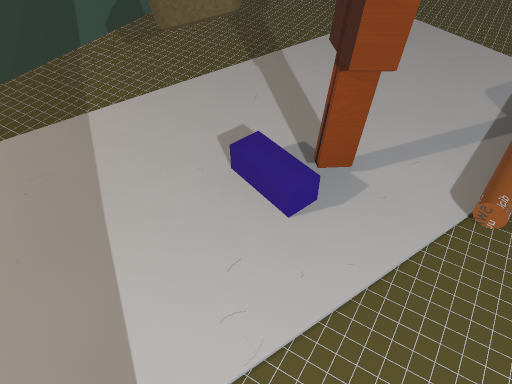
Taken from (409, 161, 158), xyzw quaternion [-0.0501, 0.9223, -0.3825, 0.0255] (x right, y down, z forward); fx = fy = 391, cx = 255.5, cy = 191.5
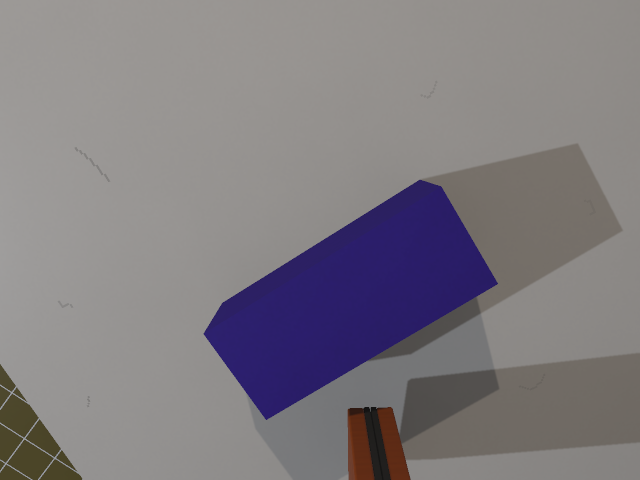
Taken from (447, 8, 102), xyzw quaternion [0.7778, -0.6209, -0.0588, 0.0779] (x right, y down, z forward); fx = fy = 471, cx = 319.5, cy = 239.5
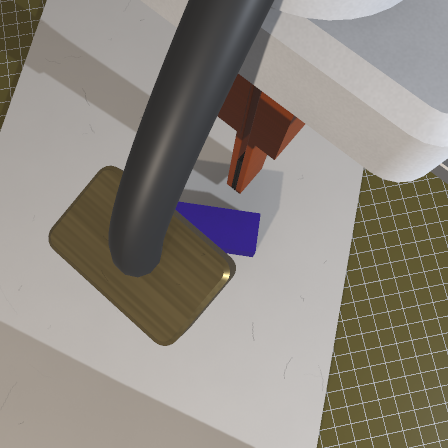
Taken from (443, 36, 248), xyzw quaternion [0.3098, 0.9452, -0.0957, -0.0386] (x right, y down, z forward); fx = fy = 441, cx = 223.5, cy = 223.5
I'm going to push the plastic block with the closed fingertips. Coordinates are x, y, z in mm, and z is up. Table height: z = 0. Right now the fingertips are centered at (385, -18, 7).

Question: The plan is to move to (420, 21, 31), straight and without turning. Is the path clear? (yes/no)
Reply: no
